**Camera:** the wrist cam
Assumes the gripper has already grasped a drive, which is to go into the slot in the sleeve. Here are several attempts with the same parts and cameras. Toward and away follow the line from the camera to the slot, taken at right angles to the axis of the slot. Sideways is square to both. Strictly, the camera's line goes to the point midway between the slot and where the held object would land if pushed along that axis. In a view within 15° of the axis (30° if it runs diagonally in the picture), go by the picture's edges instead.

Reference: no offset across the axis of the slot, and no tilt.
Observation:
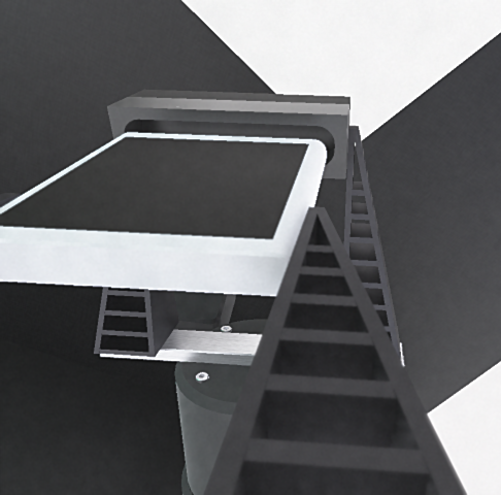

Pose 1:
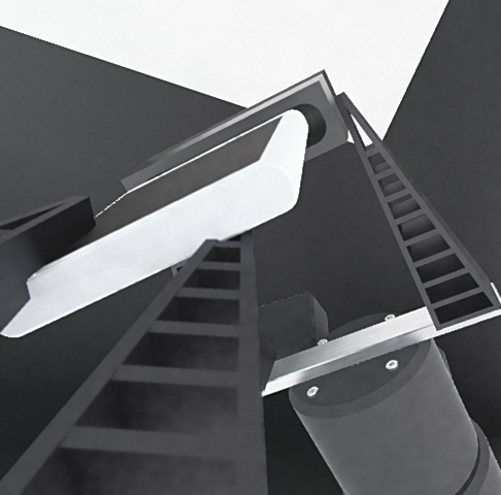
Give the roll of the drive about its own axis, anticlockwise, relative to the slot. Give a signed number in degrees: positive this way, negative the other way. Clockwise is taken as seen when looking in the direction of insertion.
0
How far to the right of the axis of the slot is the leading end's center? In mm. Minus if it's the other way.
-3.0

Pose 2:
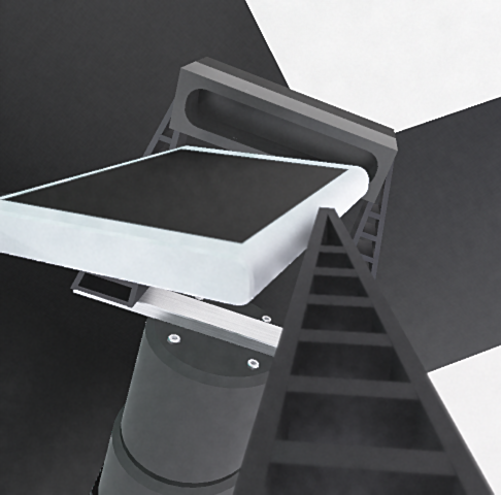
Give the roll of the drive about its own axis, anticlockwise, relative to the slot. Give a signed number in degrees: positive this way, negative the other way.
19

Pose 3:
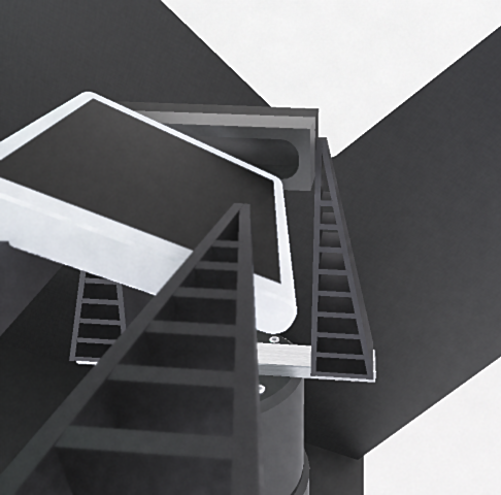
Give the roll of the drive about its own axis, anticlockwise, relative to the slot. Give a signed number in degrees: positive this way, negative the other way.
-28

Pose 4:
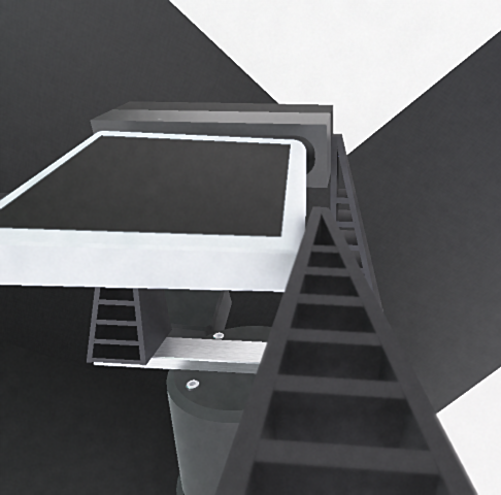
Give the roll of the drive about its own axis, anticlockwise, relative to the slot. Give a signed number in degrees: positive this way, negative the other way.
-4
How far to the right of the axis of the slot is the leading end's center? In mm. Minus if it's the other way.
-0.2

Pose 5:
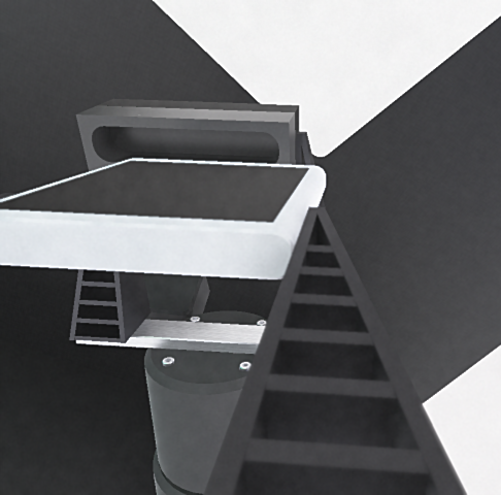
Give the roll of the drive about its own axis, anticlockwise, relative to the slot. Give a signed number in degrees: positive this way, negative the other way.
0
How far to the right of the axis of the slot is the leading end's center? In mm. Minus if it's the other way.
20.5

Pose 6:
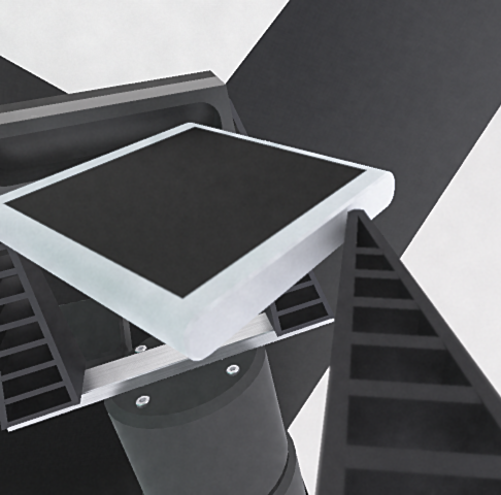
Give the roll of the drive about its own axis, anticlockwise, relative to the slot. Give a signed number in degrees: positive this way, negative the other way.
-1
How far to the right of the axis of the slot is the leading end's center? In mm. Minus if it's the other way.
0.2

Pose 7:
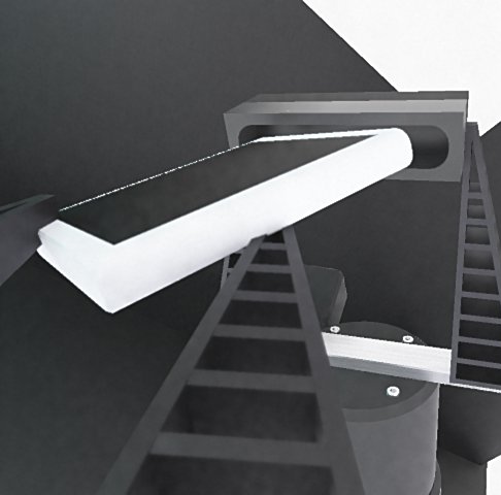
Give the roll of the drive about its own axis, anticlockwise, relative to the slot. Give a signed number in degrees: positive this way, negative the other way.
12
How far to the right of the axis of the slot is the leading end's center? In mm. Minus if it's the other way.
1.5
